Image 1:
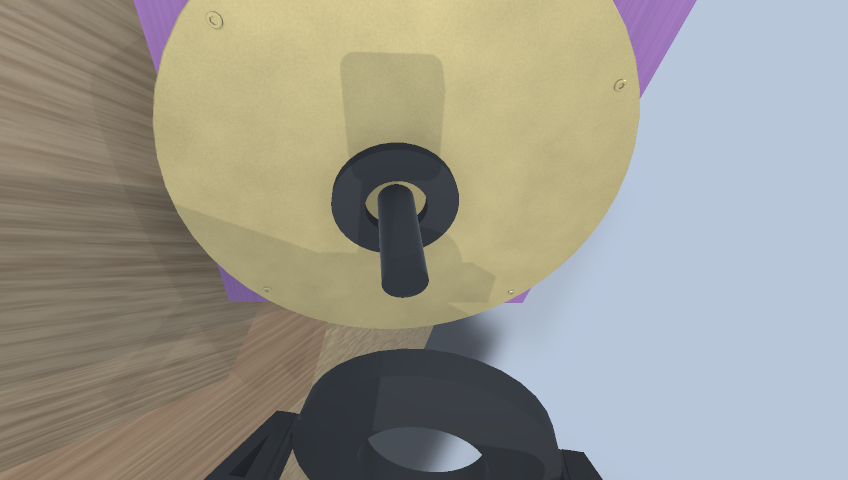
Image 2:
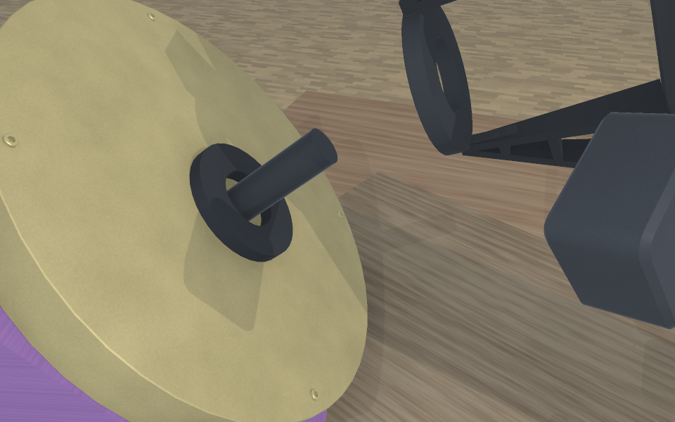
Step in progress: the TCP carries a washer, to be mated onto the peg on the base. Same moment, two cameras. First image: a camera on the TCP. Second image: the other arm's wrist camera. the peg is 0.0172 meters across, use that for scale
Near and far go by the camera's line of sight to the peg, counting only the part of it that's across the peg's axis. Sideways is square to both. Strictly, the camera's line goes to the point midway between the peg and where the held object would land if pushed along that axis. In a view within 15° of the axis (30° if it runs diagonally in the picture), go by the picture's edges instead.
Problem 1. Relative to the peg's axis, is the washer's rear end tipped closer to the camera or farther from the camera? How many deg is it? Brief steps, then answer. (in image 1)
If it were straight, the washer would be seen about 73° from end-on
It's seen about 59° from end-on
Its rear end leans 73 - 59 = 14° closer to the camera, so its leading end points farther from the camera
Answer: 14° closer

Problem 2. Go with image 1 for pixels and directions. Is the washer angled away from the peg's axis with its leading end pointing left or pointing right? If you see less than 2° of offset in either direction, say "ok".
Right

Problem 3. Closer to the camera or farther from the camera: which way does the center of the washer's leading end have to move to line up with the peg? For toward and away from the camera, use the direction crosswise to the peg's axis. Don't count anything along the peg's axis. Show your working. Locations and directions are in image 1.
Image 1: leading end at (425,437), peg at (405,282)
Image 2: leading end at (431,80), peg at (324,145)
Let g be the gap along the axis, d the offset away from image 1's camera, and s the offset to the right in image 1
s ≈ 0.4 mm
In image 1 it looks 36.7 mm out along the axis: 0.76 g + 0.65 d = 36.7
In image 2 it looks 2.7 mm across the axis (down is positive): -0.53 d - 0.85 s = 2.7
Solving: g = 53.2 mm, d = -5.7 mm
Answer: Farther
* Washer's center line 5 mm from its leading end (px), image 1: (422,459)
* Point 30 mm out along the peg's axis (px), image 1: (414,359)
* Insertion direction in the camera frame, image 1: [-0.13, -0.67, 0.73]
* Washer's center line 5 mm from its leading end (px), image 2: (444,76)
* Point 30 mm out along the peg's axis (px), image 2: (381,106)
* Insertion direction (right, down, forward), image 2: [-0.77, 0.48, 0.42]
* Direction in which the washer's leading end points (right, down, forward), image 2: [-0.88, 0.17, 0.45]
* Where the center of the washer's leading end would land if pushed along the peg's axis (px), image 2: (324,153)
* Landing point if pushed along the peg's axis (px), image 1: (405,271)

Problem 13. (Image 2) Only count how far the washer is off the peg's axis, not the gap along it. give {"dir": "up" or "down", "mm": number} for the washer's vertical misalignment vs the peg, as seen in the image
{"dir": "down", "mm": 2.7}

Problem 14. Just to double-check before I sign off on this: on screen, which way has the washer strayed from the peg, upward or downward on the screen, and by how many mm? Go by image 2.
Downward, 2.7 mm
